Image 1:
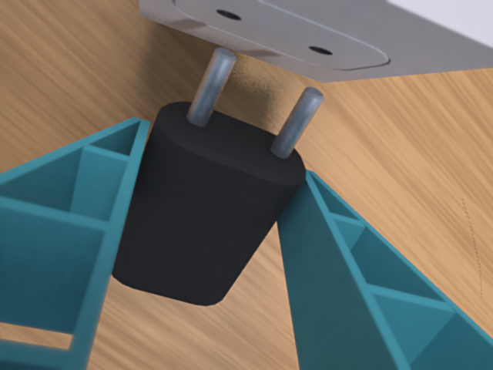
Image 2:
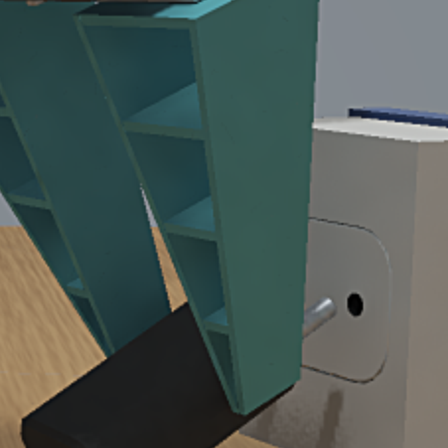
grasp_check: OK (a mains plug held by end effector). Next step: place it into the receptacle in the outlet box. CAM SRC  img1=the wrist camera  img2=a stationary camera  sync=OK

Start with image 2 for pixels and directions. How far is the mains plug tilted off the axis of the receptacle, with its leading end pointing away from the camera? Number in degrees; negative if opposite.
-11

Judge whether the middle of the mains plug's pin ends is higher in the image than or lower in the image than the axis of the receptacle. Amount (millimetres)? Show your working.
Leading end at (302, 297), receptacle at (323, 297)
Gap along the axis ≈ 7.1 mm
Pushed straight in, it lands at (328, 294)
Its miss has a component of 2.2 px up in the image
Scale that way ≈ 4.87 px/mm
Offset = 2.2 / 4.87 = 0.5 mm
=> higher, 0.5 mm

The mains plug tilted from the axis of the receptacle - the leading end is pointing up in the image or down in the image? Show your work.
Leading end at (302, 297)
50 mm back along its center line: (114, 435)
If it were straight, that would be at (98, 317)
The difference has a component of 120.8 px down in the image
At about 5.26 px/mm, that's 120.8 / 5.26 = 23.0 mm
Its rear end leans asin(23.0 / 50) = 27° that way, so its leading end points up in the image
=> up

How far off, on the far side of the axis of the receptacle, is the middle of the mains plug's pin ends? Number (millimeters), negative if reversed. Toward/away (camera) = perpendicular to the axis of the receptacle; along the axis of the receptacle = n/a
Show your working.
Image 2: leading end at (302, 297), receptacle at (323, 297)
Image 1: leading end at (272, 72), receptacle at (276, 33)
Let g be the gap along the axis, d the offset away from image 2's camera, and s the offset downward in image 2
s ≈ -0.5 mm
In image 2 it looks 4.4 mm out along the axis: 0.76 g + 0.65 d = 4.4
In image 1 it looks 1.6 mm across the axis (right is positive): -1.0 d - 0.01 s = 1.6
Solving: g = 7.2 mm, d = -1.6 mm
=> -1.6

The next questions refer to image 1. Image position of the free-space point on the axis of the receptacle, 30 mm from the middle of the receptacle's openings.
(229, 184)

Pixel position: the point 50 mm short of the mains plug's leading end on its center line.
(183, 242)

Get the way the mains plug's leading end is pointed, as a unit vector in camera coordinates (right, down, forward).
[0.42, -0.71, -0.56]

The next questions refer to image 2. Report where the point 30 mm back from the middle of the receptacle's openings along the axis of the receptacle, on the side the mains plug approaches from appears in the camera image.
(208, 308)

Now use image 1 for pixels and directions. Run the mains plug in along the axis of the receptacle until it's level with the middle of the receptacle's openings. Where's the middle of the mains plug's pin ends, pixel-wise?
(284, 35)
